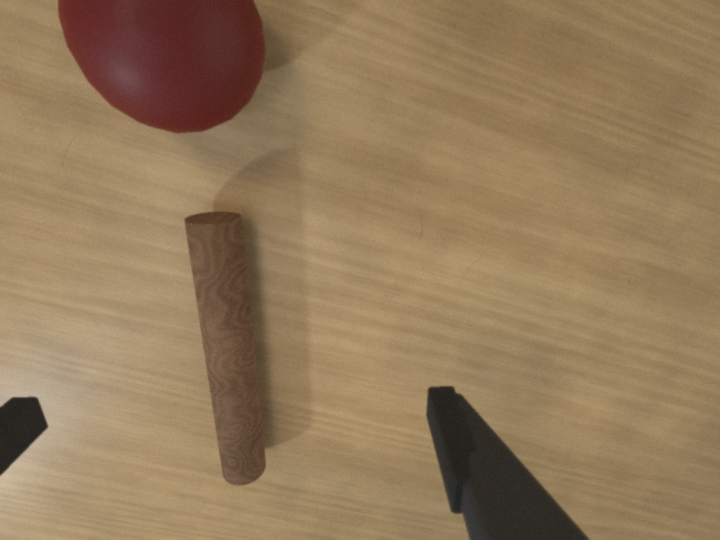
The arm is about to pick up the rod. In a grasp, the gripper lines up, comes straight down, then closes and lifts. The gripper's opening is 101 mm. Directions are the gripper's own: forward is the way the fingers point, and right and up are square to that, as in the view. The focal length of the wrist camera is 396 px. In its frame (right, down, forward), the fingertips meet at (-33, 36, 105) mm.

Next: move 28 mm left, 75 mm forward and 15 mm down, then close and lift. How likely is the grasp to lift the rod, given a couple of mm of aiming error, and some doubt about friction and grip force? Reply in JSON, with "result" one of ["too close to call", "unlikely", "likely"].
{"result": "too close to call"}
